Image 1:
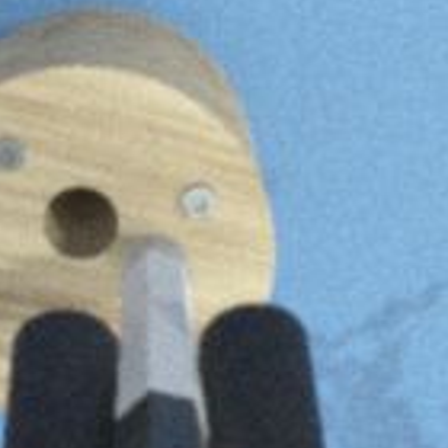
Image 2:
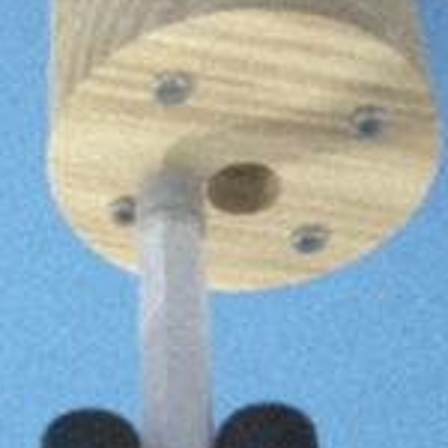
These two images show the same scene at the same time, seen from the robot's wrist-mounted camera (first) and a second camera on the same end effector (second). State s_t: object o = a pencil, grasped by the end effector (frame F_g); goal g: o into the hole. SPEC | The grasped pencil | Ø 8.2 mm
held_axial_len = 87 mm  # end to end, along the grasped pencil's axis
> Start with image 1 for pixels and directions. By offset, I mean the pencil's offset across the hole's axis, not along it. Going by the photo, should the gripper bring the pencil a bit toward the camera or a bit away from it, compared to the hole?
A bit toward the camera, 3 mm.
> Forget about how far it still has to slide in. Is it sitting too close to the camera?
No
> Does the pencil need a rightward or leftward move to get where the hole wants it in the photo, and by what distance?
Leftward, 10 mm
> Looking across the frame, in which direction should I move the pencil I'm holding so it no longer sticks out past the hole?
To the left.
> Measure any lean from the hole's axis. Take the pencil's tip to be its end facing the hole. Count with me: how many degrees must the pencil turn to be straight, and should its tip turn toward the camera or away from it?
2.3 degrees, toward the camera.
